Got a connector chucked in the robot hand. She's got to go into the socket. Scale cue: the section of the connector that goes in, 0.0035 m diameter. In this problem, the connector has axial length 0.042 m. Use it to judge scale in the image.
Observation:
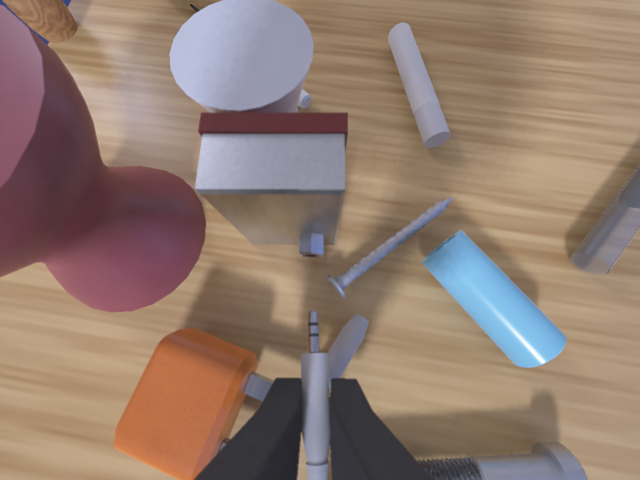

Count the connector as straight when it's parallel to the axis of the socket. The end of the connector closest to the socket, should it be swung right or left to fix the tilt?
It should be swung right.

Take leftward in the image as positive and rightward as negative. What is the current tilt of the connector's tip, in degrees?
3°

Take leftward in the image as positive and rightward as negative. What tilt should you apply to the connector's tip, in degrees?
-3°

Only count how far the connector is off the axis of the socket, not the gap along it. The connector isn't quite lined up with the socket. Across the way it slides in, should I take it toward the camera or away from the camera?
away

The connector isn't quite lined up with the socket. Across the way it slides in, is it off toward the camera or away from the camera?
toward

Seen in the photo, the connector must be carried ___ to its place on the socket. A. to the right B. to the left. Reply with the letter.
B

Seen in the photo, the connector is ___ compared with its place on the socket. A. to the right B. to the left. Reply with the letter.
A

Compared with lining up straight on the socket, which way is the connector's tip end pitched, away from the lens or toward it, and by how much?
Away from the lens, 12°
